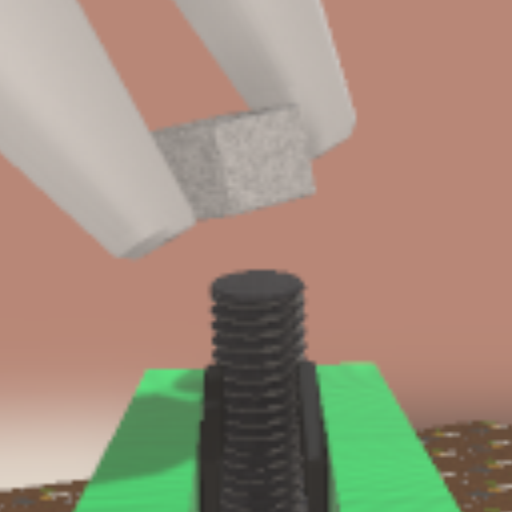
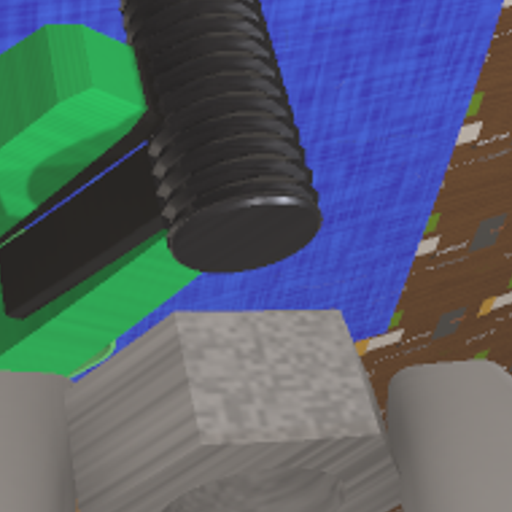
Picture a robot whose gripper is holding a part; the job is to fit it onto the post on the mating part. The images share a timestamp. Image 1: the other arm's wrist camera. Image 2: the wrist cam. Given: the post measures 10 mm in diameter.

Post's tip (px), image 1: (257, 282)
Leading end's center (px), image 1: (234, 204)
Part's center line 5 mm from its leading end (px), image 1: (224, 155)
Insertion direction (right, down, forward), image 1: [0.05, 0.97, 0.23]
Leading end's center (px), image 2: (222, 387)
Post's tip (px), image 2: (248, 240)
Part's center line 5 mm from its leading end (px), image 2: (239, 459)
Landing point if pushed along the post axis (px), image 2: (191, 255)
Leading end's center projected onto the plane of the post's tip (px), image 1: (237, 292)
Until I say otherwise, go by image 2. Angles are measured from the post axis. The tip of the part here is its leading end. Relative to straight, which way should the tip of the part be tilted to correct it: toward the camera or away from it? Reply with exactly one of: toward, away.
toward
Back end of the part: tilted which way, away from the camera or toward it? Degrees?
Toward the camera, 12°
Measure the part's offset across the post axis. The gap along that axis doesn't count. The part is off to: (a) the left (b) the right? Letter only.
a
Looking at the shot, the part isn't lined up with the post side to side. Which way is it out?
Left
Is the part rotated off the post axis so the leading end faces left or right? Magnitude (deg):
0°
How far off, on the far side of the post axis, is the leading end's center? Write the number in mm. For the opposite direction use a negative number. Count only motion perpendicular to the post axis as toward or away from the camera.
+0.3
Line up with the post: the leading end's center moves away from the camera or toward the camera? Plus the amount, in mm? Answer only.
Toward, 0.3 mm
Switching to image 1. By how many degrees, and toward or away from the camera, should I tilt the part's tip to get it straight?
7 degrees, away from the camera.
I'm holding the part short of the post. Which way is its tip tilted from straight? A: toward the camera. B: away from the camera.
A
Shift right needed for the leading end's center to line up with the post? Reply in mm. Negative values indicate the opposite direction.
+2.0
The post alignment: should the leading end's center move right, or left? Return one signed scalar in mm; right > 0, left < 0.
+2.0
